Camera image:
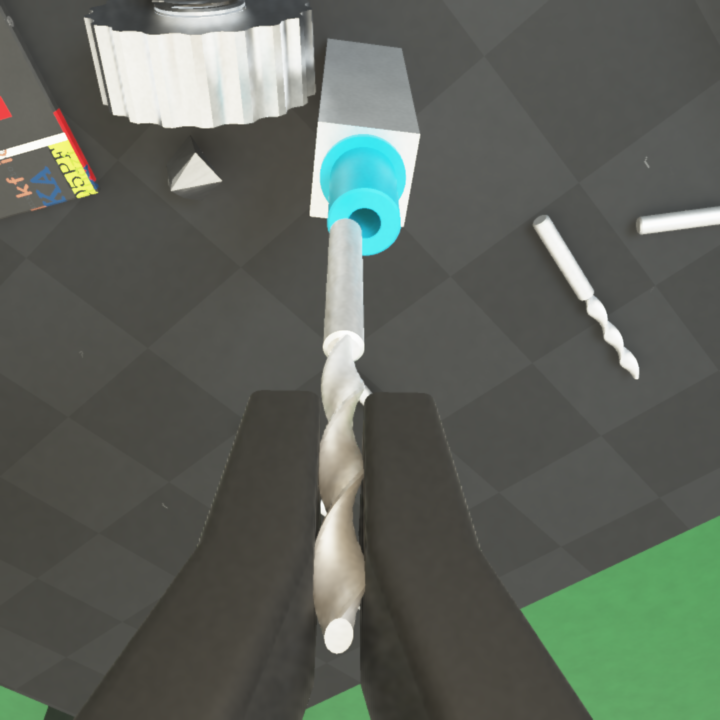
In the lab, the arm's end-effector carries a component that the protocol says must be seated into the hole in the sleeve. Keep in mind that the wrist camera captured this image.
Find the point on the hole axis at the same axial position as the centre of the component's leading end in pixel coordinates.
[364, 240]
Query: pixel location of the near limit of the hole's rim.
[364, 208]
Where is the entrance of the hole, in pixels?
[364, 224]
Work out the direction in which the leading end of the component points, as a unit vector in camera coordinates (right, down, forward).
[-0.01, -0.61, 0.79]
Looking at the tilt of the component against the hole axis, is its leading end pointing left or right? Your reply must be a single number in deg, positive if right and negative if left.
0
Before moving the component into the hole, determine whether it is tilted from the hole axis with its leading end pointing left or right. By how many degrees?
0°
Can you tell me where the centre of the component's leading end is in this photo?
[345, 231]
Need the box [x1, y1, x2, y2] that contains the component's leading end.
[332, 220, 358, 243]
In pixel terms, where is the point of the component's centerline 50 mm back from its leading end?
[341, 451]
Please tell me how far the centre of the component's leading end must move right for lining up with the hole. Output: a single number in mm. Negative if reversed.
3
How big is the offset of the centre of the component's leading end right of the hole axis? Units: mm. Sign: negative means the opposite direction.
-3
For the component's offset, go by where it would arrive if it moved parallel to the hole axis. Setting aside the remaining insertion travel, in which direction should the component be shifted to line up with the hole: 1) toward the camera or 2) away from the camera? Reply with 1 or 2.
2
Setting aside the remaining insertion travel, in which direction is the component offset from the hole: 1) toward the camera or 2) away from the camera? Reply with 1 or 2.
1
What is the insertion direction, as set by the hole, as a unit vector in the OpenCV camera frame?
[-0.01, -0.61, 0.79]
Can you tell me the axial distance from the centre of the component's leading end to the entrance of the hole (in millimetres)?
6 mm
